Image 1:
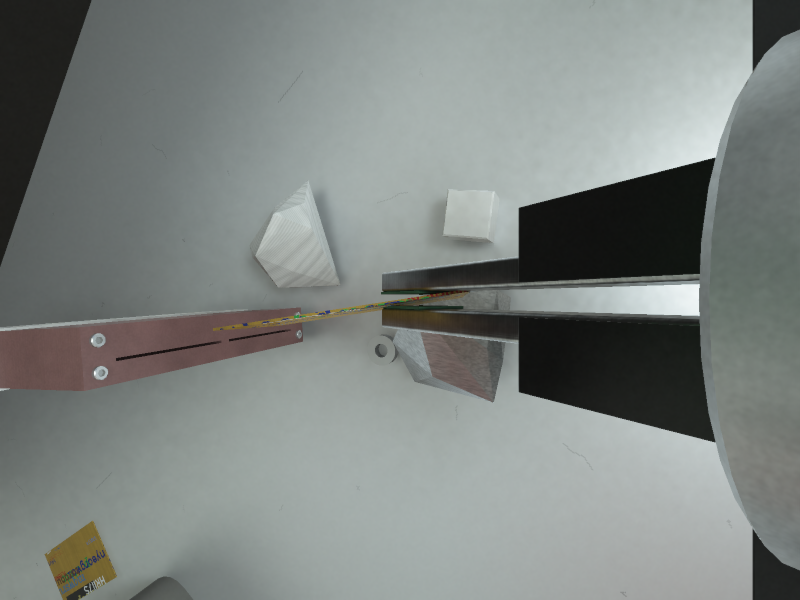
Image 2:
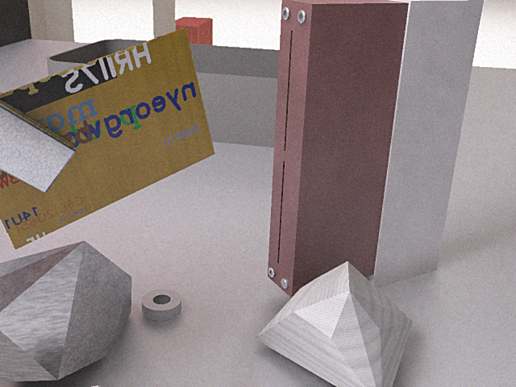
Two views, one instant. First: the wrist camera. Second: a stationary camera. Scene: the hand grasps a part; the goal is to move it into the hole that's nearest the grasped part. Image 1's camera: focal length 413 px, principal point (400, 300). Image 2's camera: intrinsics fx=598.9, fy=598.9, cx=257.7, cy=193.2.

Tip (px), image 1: (250, 326)
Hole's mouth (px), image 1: (176, 349)
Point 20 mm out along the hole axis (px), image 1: (210, 348)
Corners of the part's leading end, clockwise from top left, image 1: (214, 328), (275, 324), (276, 326), (215, 330)
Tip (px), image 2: (200, 94)
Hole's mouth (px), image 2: (288, 92)
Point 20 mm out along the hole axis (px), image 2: (249, 96)
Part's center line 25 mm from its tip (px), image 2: (145, 117)
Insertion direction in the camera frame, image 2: [0.87, -0.16, 0.47]
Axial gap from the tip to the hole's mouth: 47 mm
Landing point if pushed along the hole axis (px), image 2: (300, 85)
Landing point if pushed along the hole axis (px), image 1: (164, 330)
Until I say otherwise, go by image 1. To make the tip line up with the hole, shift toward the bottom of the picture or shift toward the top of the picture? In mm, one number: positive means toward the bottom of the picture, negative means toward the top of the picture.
9
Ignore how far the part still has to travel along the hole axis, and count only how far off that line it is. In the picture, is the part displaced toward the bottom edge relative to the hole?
No
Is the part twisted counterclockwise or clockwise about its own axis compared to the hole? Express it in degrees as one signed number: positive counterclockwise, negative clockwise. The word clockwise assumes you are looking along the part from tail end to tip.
-2
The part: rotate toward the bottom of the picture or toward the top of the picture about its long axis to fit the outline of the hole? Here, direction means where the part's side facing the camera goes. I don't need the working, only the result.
Down
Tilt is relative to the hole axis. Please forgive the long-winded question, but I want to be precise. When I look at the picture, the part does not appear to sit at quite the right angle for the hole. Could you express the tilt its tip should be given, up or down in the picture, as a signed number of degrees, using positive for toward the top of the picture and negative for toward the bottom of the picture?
+6°
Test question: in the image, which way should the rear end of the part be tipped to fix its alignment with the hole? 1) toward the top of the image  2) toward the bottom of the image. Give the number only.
2
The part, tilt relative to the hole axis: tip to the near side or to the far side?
Near side
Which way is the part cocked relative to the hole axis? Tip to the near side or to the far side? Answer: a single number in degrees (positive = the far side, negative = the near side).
-15
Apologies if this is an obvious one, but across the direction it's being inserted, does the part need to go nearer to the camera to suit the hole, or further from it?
further
